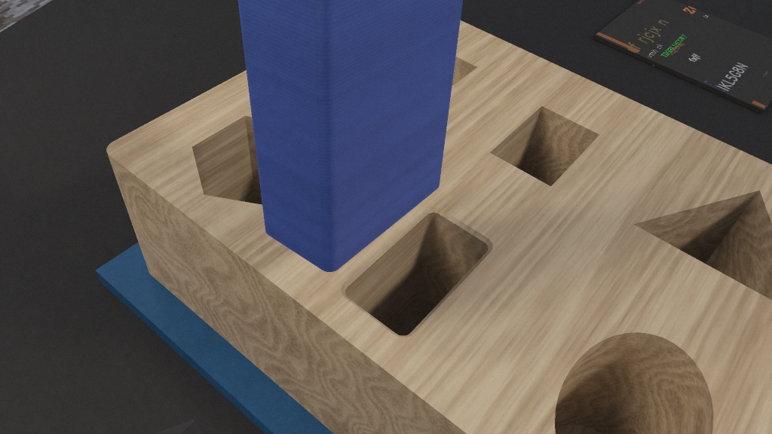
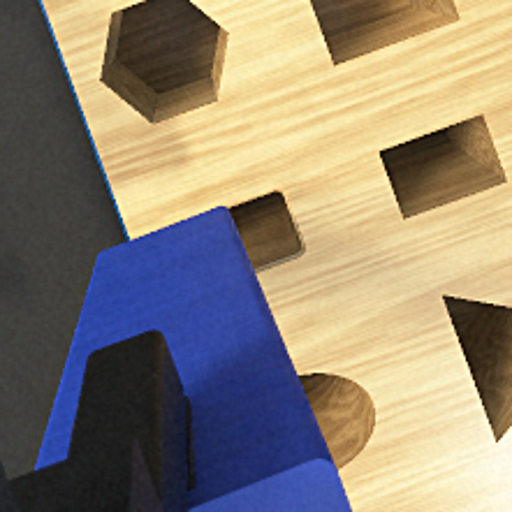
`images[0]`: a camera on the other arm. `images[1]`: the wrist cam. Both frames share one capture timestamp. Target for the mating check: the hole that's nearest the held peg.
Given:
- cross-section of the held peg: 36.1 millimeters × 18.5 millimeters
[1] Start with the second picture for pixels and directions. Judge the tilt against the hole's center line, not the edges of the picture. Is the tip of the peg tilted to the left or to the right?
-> The tip is tilted to the left.
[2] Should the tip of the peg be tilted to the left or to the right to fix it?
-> The tip should be tilted to the right.
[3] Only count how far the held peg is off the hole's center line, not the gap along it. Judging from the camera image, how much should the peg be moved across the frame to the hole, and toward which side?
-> 16 mm toward the right
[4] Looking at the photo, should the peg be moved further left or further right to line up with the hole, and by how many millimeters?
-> Further right, 16 mm
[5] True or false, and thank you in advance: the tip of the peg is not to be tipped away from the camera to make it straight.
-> True
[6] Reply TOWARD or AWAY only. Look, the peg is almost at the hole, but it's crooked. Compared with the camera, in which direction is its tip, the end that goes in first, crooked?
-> AWAY
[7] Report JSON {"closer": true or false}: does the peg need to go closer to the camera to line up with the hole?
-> {"closer": false}
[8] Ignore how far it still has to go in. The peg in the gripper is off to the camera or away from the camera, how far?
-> To the camera, 5 mm.
